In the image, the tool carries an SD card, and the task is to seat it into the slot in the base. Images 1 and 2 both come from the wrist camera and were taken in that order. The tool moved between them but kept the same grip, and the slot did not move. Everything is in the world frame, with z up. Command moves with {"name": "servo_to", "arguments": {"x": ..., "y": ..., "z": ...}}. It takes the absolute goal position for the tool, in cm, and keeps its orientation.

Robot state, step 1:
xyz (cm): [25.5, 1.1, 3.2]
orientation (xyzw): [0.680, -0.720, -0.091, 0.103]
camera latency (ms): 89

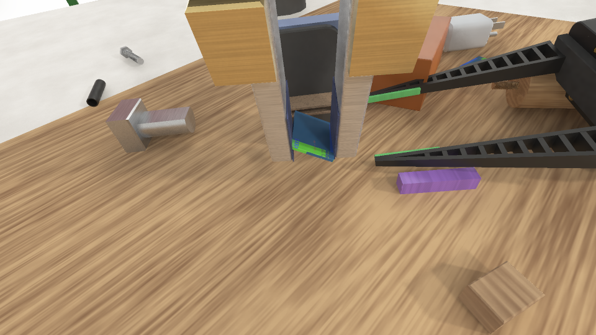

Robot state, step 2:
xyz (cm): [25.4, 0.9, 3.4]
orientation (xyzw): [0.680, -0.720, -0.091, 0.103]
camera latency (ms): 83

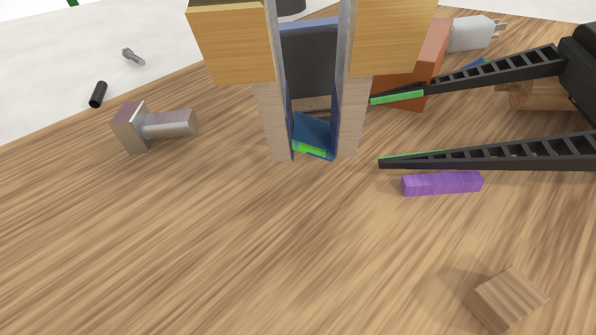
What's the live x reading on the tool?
25.4
